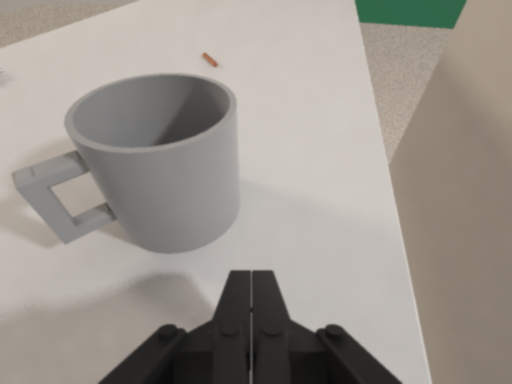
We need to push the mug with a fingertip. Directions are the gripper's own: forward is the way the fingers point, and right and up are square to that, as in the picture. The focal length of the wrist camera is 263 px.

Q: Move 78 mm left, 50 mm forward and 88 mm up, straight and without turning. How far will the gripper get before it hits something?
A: About 48 mm

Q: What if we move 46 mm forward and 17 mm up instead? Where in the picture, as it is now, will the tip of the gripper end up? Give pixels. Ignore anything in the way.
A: (252, 233)

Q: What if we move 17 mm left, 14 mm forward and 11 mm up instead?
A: (216, 260)

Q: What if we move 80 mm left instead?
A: (64, 296)

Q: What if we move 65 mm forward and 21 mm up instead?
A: (252, 221)

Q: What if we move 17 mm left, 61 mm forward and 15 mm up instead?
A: (226, 231)

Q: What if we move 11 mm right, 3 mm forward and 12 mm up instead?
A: (276, 267)
